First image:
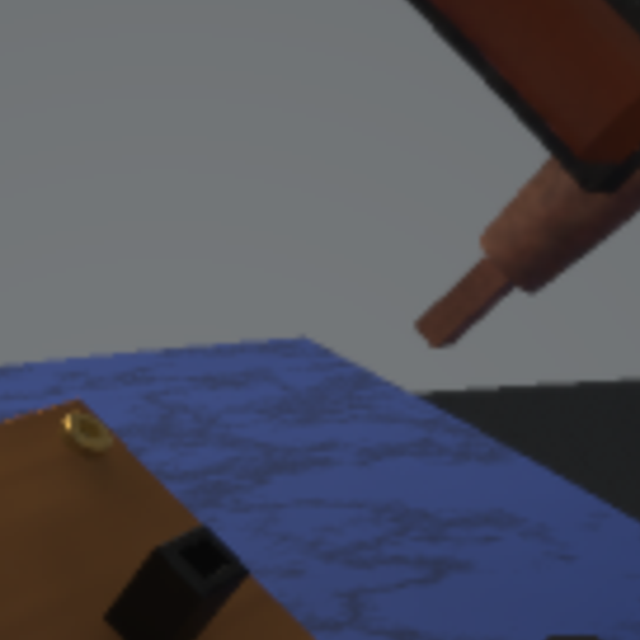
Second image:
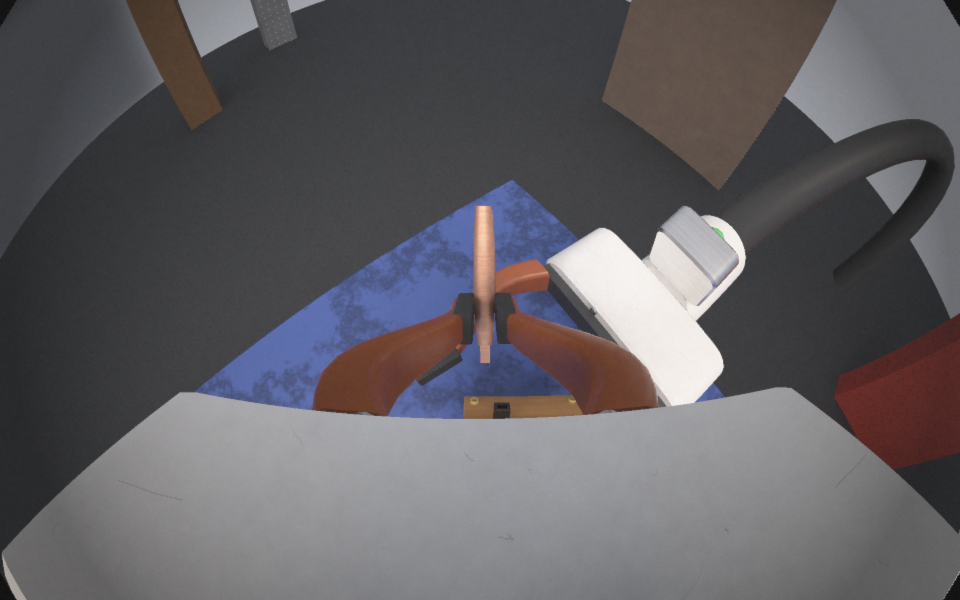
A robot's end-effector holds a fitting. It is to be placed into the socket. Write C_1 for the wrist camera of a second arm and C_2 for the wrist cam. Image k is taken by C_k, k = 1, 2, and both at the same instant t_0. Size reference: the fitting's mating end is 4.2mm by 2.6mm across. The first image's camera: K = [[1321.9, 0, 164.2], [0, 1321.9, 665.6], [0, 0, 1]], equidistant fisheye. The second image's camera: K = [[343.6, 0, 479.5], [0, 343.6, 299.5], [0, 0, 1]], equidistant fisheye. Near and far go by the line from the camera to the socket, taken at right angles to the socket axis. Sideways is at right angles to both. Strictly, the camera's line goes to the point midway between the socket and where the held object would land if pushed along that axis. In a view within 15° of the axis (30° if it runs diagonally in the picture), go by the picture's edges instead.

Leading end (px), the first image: (432, 335)
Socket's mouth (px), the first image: (205, 556)
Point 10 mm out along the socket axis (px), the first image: (269, 475)
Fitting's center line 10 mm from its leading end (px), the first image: (518, 254)
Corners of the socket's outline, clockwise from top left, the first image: (177, 551), (207, 536), (233, 562), (204, 578)
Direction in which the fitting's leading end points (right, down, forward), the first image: [-0.59, 0.53, 0.61]
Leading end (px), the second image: (485, 361)
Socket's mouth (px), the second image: (502, 406)
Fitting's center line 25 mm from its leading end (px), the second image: (484, 307)
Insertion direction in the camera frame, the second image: [-0.03, 0.92, 0.38]
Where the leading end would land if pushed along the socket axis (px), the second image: (483, 404)
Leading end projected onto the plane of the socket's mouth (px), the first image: (268, 539)
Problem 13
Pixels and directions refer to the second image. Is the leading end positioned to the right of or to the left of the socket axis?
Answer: Left
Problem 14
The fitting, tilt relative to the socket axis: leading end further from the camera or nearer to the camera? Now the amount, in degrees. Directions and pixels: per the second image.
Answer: Nearer, 7°
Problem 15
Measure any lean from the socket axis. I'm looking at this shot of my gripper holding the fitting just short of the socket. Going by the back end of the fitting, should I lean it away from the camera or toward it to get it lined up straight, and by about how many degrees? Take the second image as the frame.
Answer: Toward the camera, 7°
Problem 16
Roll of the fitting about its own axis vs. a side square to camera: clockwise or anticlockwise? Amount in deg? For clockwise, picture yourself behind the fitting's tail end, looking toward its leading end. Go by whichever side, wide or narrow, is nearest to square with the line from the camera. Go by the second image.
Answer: Unclear from this view: probably between 10° clockwise and 33° anticlockwise. I'd look again from closer, or from another side.
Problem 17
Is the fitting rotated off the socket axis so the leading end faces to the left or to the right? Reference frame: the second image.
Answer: Right
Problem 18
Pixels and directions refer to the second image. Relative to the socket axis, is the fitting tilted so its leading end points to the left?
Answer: No
